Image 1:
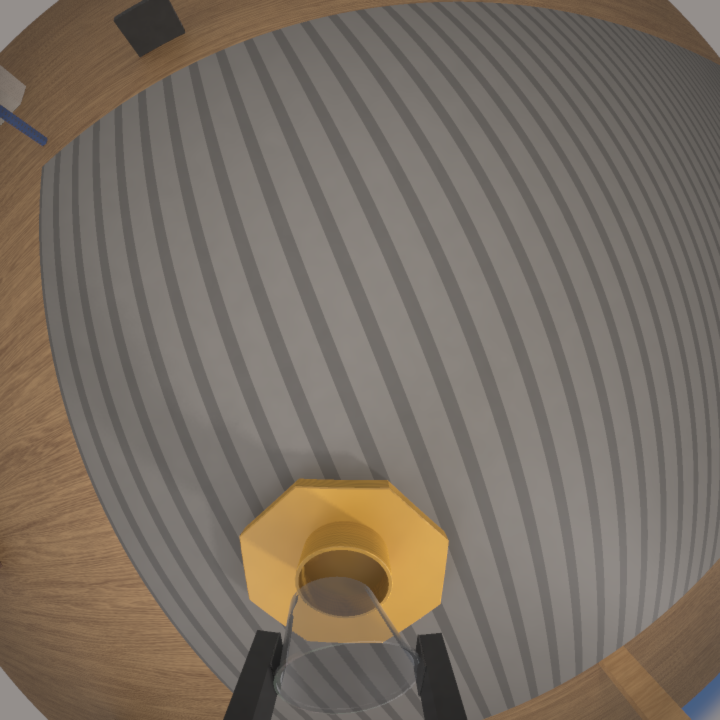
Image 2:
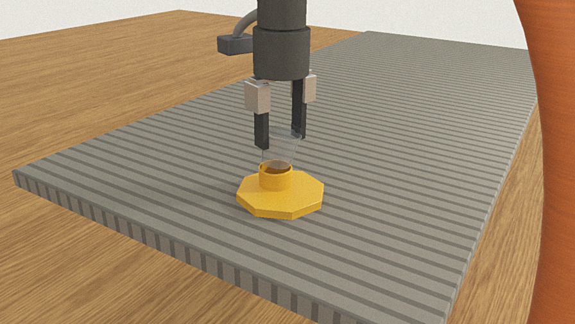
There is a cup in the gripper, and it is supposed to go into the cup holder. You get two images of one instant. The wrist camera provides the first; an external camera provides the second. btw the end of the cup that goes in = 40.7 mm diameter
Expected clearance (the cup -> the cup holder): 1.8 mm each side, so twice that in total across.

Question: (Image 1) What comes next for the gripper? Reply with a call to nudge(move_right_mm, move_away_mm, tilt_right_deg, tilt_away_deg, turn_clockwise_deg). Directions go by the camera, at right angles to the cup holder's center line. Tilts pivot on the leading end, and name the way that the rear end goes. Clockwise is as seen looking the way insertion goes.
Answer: nudge(4.0, -6.9, -11, -2, 0)
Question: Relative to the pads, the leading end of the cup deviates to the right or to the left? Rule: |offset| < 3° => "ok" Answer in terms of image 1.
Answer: Left
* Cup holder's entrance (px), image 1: (343, 585)
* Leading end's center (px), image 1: (332, 607)
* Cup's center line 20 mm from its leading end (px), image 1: (339, 636)
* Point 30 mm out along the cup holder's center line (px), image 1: (340, 626)
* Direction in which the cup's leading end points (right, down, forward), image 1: [-0.20, -0.04, 0.98]
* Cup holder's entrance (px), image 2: (275, 166)
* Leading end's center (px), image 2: (275, 163)
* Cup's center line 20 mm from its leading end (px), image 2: (278, 149)
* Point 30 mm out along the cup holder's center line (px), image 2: (275, 147)
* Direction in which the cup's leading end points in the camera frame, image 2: [-0.20, 0.91, 0.36]
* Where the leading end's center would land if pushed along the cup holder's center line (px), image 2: (275, 169)
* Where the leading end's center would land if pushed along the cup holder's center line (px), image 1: (334, 595)
